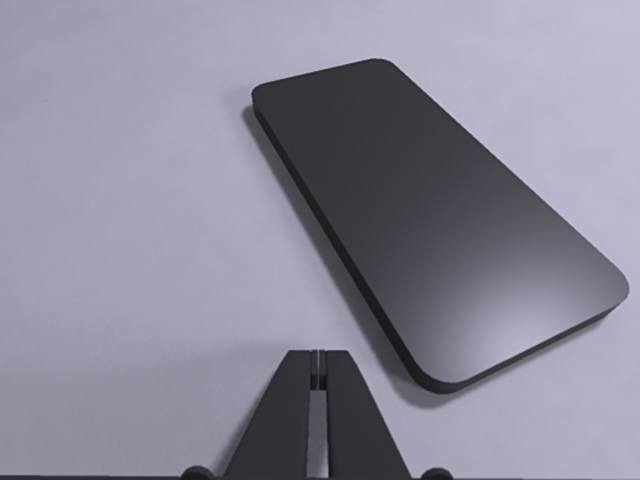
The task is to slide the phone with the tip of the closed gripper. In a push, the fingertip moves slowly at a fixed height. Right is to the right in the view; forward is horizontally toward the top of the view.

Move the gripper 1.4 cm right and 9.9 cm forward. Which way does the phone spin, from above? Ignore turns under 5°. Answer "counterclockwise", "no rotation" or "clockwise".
clockwise

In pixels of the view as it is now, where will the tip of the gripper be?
(350, 144)

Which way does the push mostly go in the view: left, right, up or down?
up

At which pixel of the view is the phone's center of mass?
(399, 176)

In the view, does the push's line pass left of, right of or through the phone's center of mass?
Left of it
